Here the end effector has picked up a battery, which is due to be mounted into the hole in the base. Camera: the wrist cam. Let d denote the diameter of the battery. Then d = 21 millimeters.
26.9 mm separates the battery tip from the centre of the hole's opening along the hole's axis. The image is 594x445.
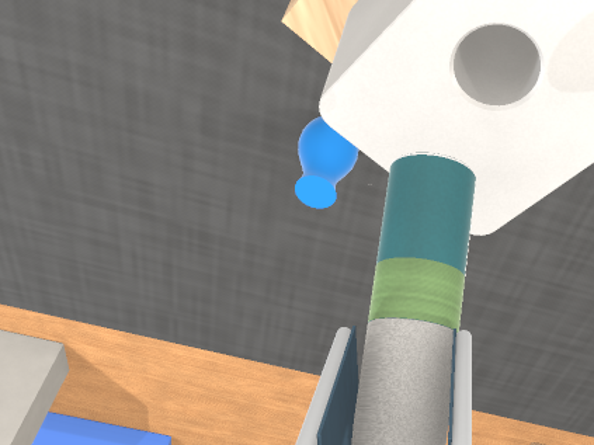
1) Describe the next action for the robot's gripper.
Tilt the battery's back end 26 degrees toward the viewer, pivoting on its tip. Move the battery 13 mm to the right and 13 mm toward the viewer. Then push it straight in.
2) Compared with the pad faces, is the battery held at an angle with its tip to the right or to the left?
Right
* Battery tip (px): (433, 172)
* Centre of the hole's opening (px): (496, 69)
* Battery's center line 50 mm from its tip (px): (407, 374)
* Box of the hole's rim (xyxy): [453, 26, 540, 107]
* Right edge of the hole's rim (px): (540, 74)
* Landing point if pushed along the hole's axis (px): (442, 108)
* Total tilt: 26 degrees
